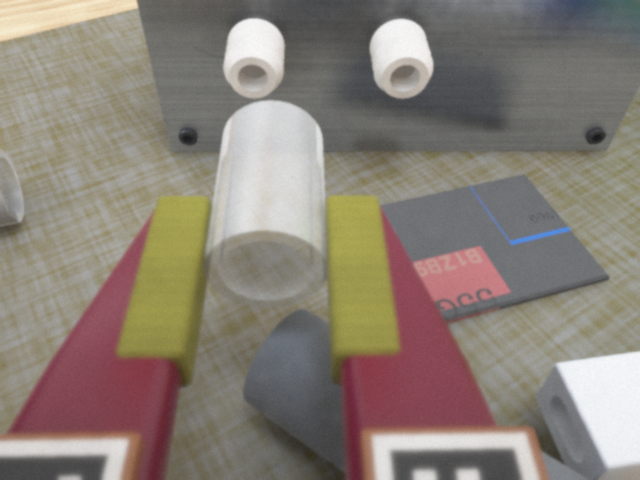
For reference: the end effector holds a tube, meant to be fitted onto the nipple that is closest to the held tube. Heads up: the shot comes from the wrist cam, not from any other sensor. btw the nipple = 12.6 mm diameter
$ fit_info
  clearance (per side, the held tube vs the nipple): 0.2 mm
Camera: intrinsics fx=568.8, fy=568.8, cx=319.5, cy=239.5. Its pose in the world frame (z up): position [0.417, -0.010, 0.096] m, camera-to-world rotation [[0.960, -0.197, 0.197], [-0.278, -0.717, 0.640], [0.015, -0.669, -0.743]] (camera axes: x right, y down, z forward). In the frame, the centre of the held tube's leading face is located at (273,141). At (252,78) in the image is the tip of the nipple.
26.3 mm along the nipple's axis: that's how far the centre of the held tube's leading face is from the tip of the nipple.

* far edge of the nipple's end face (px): (251,98)
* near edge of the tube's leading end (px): (277,99)
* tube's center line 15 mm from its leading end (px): (269,203)
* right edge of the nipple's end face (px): (276,80)
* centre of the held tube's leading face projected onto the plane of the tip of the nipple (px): (277,59)
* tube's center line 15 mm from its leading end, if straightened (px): (269,203)
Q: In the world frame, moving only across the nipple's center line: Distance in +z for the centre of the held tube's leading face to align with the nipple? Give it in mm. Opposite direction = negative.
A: -4.2
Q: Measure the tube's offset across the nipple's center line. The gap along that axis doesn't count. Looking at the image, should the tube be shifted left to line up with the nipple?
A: Yes
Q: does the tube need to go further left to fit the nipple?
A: yes
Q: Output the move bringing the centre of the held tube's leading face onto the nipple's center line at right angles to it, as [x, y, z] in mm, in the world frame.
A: [-5.1, 1.3, -4.2]
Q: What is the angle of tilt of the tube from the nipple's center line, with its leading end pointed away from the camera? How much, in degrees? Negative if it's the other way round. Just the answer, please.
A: 0
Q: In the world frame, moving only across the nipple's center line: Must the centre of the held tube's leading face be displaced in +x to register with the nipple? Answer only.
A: no
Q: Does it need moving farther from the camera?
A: Yes.
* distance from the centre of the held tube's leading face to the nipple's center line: 6.7 mm
